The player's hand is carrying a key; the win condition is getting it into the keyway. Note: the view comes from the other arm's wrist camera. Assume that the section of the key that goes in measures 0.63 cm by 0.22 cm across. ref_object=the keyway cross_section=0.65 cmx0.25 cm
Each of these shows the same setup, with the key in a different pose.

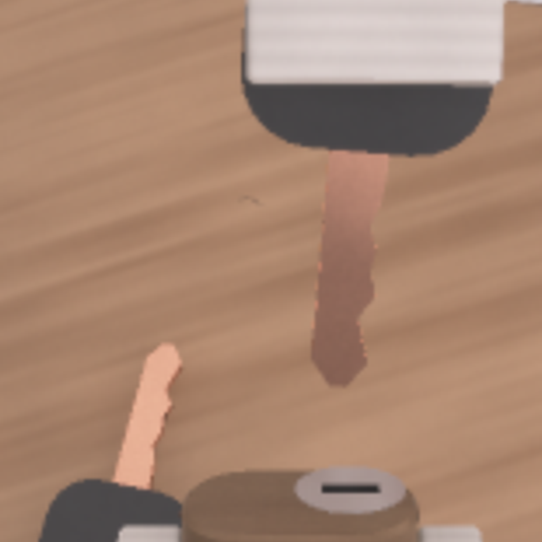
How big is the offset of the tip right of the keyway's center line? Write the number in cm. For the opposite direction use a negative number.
-0.16

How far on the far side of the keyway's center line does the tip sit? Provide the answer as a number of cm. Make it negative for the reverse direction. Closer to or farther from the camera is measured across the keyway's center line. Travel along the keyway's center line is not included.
0.30
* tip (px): (337, 383)
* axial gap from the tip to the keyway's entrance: 1.14 cm

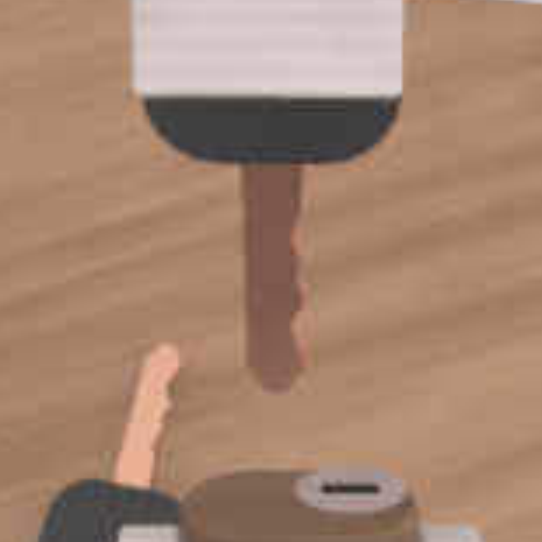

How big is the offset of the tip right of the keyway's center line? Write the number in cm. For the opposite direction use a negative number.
-0.80

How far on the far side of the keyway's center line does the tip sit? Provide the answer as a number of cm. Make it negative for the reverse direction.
0.13
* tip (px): (277, 387)
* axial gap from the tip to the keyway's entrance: 1.15 cm

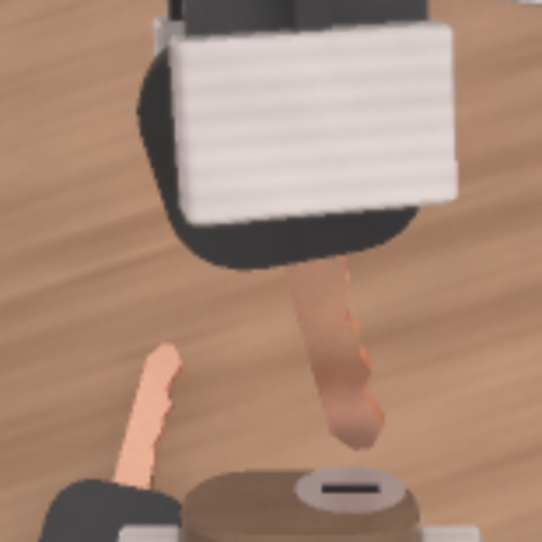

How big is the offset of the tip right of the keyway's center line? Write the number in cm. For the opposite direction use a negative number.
0.13

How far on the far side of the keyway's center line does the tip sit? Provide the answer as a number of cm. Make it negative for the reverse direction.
0.50
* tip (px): (363, 443)
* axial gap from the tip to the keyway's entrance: 0.34 cm

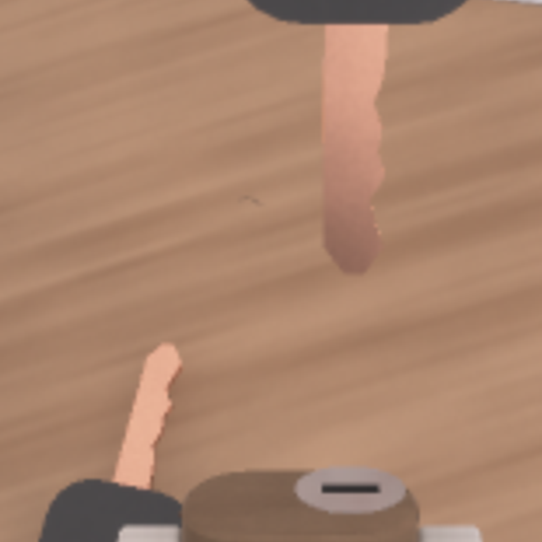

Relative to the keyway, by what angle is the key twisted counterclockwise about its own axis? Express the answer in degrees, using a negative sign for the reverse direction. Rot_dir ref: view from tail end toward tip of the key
0

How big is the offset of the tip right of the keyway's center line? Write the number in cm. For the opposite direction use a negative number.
0.00

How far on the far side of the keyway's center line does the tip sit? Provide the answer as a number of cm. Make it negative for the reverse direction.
0.00
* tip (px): (353, 272)
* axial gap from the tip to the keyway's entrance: 2.50 cm

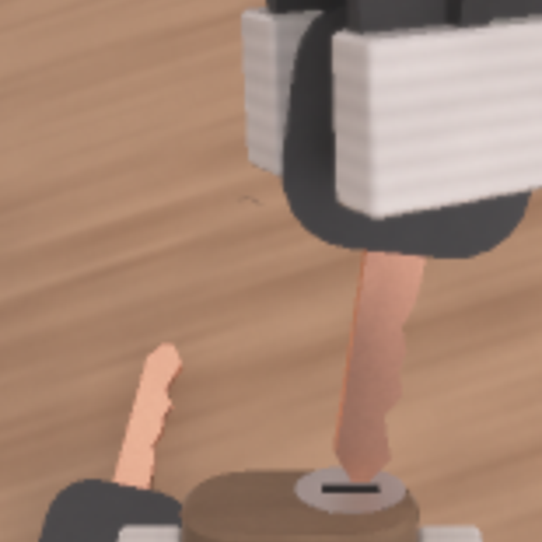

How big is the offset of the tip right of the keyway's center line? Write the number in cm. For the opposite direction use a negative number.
0.09

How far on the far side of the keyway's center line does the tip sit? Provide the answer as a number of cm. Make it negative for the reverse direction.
-0.07
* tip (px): (358, 478)
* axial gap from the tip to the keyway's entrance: 0.17 cm

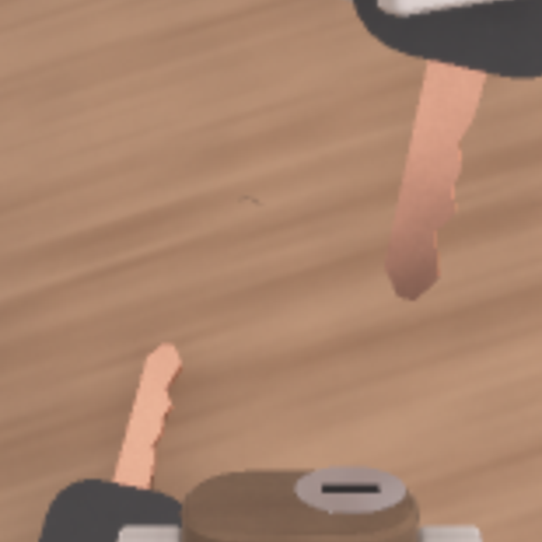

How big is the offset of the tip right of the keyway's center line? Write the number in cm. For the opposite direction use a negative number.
0.58

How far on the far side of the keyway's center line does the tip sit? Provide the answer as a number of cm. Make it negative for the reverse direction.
0.67
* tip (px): (407, 296)
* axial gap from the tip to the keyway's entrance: 2.04 cm

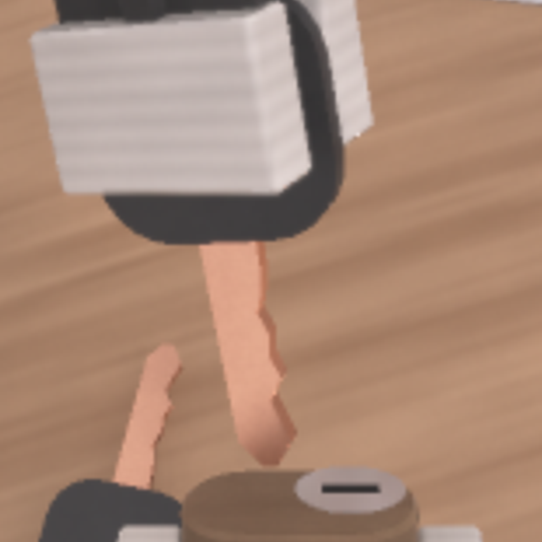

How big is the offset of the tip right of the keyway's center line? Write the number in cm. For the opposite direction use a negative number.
-0.85

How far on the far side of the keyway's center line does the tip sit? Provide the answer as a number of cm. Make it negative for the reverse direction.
-0.07
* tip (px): (273, 461)
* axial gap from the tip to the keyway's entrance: 0.37 cm

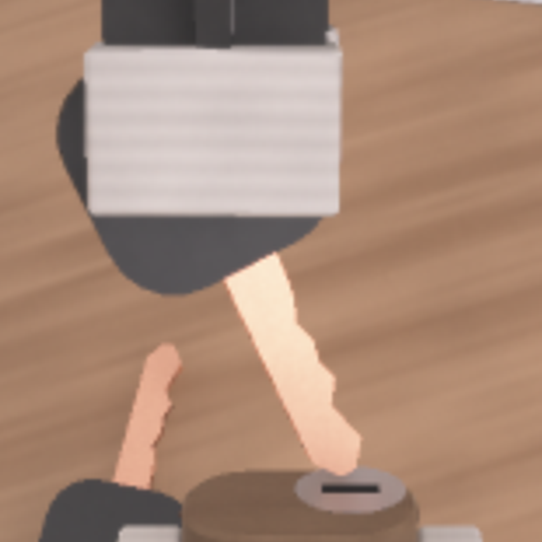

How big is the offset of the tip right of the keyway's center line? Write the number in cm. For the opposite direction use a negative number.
-0.06

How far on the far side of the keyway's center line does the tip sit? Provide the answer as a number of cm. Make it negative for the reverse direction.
0.28
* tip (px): (345, 469)
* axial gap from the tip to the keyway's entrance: 0.11 cm
